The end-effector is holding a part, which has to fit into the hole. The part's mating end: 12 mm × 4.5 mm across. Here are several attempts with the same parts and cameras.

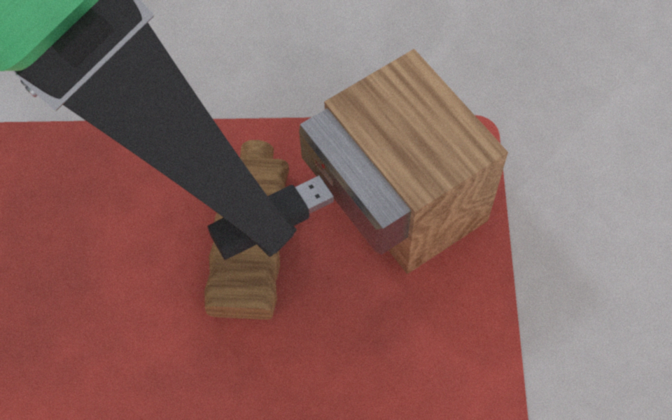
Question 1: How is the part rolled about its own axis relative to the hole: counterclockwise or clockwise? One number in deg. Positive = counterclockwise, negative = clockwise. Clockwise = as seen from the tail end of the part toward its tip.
+3
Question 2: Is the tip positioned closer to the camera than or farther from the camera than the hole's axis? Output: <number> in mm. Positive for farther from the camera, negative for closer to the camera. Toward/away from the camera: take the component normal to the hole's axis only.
-3.7
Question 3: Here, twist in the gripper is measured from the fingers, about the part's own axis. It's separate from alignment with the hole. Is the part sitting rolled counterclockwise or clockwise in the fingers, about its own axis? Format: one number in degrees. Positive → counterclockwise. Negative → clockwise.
-30
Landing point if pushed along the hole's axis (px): (333, 184)
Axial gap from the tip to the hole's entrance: 3.5 mm

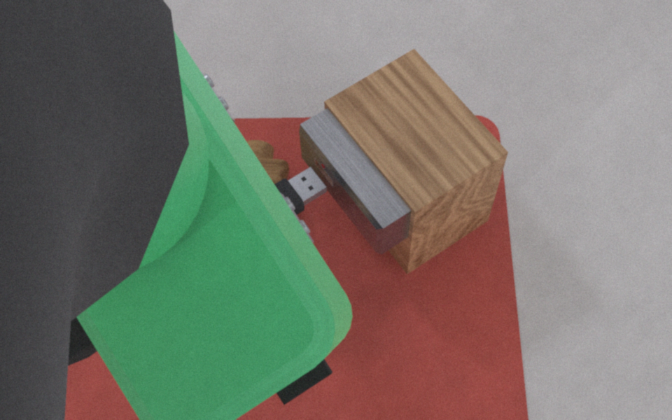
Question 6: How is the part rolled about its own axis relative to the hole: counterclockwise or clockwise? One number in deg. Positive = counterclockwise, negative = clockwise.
+1
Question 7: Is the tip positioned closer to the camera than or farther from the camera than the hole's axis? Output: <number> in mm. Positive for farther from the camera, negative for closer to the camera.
+2.3
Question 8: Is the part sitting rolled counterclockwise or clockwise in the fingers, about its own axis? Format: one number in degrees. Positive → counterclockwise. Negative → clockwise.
+18
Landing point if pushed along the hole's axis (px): (324, 175)
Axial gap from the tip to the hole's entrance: 2.8 mm

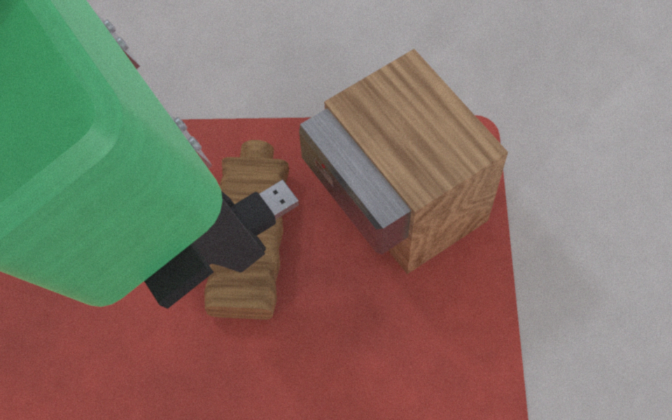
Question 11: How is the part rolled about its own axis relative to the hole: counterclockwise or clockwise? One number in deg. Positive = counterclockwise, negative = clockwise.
0
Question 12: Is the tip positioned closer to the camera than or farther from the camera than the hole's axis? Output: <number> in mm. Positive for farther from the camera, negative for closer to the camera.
0.0
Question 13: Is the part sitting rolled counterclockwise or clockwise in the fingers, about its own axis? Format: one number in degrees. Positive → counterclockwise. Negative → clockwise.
0
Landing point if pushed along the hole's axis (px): (323, 172)
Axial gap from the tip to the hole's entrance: 16.5 mm

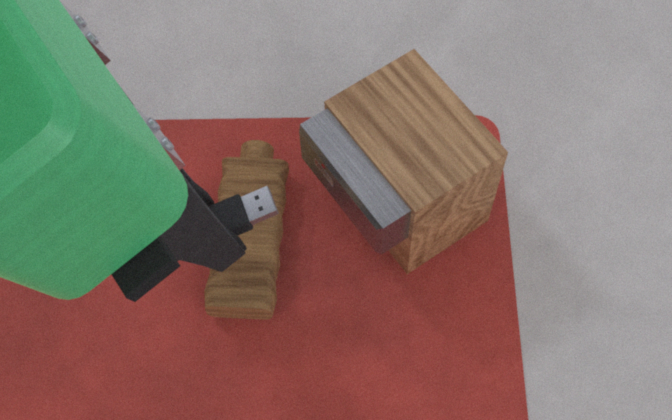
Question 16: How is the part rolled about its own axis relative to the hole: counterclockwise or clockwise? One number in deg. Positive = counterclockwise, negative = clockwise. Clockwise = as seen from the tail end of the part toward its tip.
0
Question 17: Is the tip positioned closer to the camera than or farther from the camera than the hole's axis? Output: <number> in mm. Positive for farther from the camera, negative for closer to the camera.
-2.8
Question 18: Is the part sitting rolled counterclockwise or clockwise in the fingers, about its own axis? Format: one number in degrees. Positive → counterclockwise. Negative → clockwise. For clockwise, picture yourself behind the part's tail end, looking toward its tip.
+2
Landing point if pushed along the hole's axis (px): (323, 168)
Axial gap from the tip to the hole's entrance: 25.0 mm

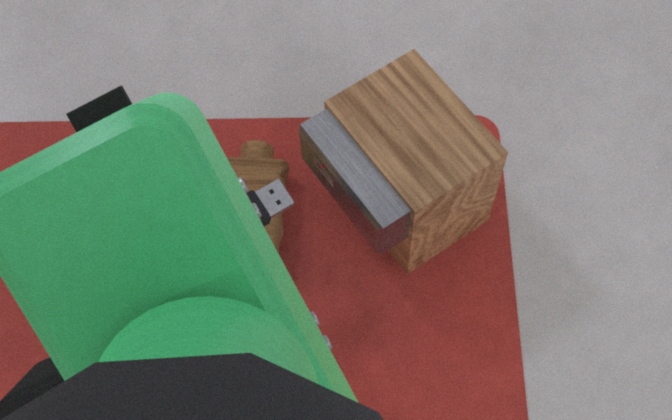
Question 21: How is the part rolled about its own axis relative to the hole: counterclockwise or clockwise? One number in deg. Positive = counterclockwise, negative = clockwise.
-14
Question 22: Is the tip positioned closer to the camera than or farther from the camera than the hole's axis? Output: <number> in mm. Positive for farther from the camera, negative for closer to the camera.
-2.5
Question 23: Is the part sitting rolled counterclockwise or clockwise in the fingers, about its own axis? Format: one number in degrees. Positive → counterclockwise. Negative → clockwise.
+21
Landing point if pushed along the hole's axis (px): (323, 169)
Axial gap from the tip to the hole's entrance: 18.6 mm

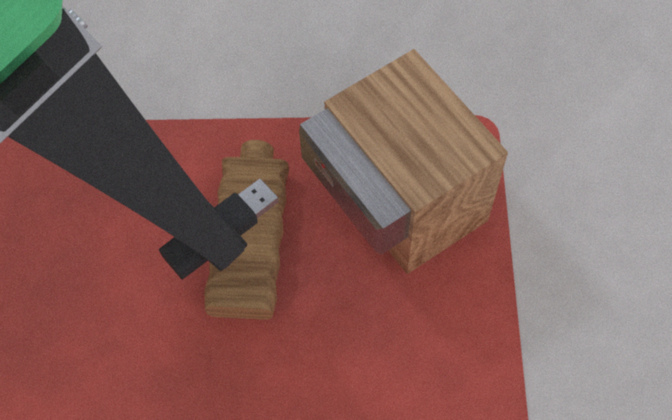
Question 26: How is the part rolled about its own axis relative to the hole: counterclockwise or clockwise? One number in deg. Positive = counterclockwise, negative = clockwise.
+1
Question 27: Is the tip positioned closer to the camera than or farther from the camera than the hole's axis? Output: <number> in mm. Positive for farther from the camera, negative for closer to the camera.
+2.7
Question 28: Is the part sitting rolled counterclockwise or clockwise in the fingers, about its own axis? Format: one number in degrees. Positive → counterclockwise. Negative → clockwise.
-27
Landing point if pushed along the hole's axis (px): (315, 162)
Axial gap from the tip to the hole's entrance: 23.1 mm

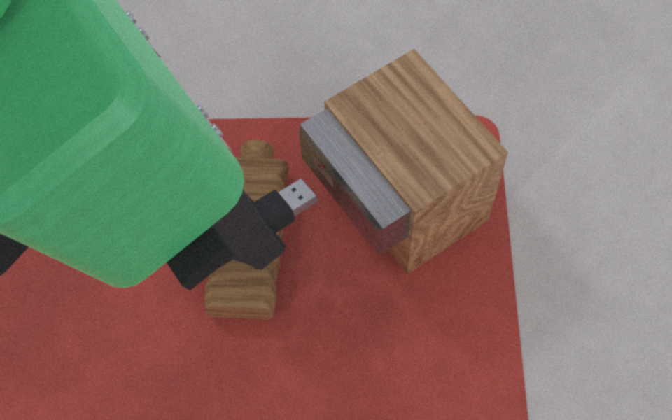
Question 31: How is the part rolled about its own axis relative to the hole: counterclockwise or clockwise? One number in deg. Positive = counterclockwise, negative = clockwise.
+13
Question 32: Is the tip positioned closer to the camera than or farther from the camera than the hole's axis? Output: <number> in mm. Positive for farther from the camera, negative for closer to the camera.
-0.4
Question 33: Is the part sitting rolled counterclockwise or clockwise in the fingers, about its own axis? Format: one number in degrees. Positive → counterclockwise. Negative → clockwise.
+11
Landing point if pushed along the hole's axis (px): (328, 178)
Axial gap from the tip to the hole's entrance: 9.2 mm

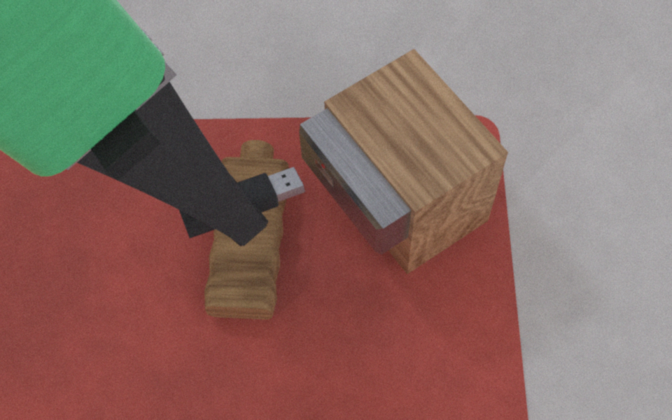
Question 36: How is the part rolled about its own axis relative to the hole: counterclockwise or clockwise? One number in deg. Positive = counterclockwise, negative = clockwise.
+16
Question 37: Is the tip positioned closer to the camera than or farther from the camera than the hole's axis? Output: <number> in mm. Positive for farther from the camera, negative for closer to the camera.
+1.0
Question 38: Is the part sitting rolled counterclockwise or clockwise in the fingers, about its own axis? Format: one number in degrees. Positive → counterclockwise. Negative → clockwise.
+4
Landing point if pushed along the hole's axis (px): (319, 166)
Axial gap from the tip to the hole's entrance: 10.3 mm
